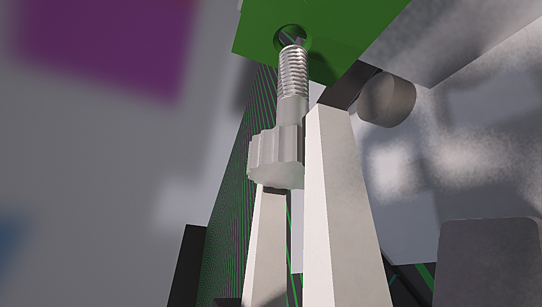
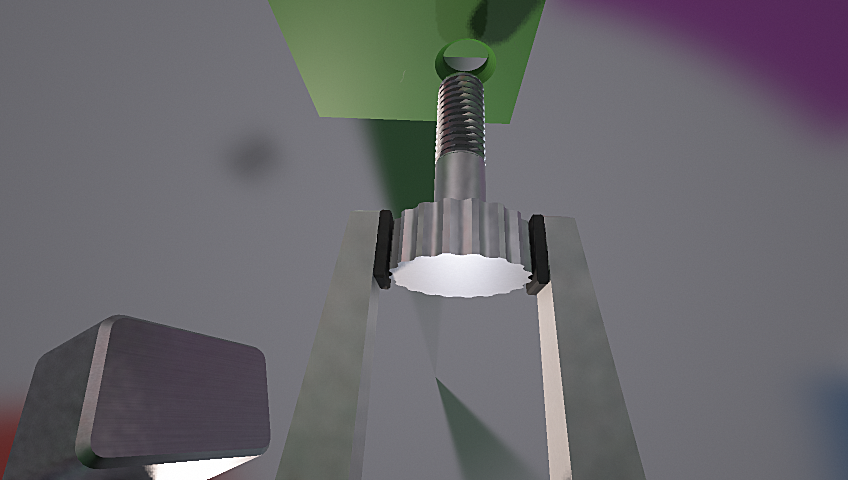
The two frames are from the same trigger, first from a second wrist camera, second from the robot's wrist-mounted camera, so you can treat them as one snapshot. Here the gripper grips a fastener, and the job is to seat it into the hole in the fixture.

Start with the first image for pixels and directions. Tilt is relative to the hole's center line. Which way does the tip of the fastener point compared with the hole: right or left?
Left

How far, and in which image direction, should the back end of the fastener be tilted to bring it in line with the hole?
1.9° to the left

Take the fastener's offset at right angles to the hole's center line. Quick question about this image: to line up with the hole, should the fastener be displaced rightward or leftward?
It should be displaced leftward.

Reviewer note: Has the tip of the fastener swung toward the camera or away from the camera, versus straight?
The tip has swung 2.3° toward the camera.

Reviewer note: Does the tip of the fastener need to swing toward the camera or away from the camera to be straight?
The tip needs to swing 2.3° away from the camera.

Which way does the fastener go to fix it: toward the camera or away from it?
Away from the camera, 1 mm.

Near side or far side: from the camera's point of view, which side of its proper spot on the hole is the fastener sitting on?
Near side
